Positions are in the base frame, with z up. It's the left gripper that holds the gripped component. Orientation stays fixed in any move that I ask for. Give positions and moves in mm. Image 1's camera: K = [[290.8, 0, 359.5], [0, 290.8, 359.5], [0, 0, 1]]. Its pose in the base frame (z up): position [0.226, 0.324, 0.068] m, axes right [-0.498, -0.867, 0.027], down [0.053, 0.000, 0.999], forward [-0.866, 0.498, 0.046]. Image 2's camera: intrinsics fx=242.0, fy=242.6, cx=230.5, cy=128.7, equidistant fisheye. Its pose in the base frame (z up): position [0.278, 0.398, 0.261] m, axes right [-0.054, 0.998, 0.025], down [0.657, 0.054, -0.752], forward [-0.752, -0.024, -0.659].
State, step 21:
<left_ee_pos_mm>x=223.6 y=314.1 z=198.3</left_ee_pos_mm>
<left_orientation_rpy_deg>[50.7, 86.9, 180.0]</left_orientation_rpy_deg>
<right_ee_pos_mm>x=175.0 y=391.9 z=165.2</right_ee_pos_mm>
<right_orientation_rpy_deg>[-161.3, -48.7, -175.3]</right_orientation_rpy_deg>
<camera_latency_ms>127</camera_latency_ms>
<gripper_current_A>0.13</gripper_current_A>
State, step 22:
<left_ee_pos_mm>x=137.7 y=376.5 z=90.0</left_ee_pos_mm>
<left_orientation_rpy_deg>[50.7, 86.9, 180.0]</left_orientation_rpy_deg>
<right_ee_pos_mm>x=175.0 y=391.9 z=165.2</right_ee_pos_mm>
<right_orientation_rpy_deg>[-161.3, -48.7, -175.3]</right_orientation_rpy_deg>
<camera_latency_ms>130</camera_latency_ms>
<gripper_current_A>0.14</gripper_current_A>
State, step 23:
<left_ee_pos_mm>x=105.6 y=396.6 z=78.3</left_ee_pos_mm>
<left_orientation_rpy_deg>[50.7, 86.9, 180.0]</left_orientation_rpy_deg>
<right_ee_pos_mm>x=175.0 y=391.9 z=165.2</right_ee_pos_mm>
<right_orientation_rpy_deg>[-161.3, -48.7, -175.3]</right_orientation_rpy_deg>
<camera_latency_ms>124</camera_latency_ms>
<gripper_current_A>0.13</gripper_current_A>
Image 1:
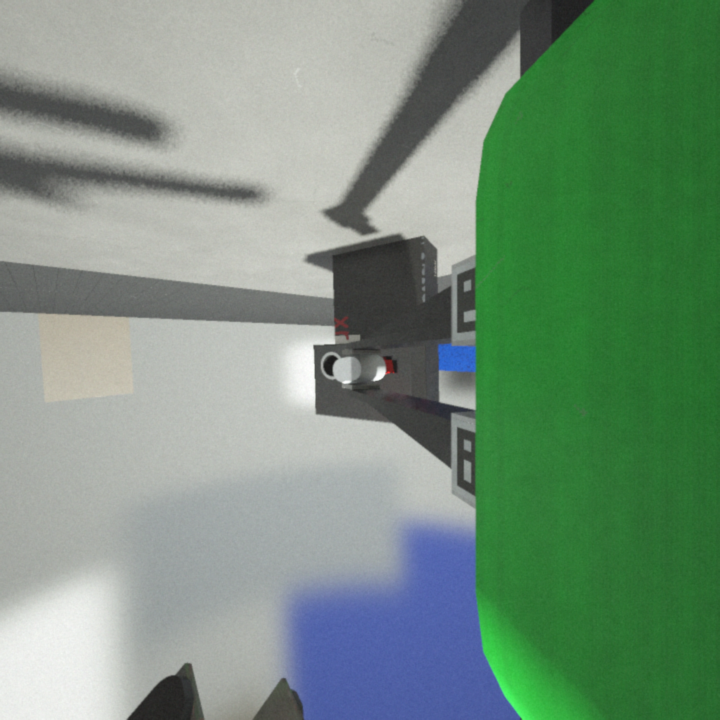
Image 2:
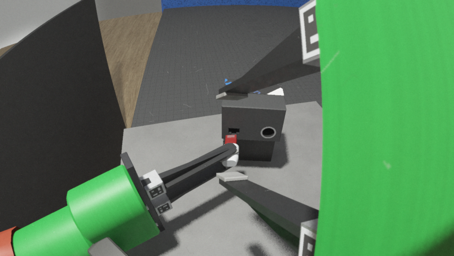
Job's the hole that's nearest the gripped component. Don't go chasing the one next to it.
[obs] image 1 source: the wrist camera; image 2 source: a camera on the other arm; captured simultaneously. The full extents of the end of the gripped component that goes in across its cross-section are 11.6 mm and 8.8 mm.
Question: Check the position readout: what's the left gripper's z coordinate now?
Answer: 78.3
